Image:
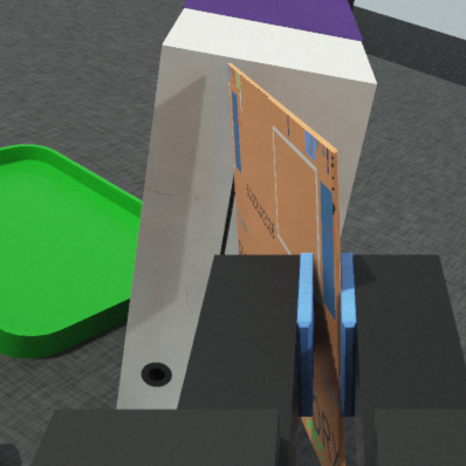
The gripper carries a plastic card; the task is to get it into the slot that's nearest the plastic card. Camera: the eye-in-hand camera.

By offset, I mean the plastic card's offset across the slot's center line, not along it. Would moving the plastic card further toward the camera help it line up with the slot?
No

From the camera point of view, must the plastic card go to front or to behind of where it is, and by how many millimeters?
To behind, 7 mm

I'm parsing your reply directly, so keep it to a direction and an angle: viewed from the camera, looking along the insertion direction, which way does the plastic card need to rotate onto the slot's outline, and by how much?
clockwise 12°

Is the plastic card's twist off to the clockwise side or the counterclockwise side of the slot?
counterclockwise

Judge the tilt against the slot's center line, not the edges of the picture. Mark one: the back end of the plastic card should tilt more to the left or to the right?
left

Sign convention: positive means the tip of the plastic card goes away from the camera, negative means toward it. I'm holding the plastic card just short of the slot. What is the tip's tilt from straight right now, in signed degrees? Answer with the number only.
10

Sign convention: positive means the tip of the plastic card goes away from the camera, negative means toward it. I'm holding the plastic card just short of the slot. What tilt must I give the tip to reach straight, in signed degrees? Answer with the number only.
-10
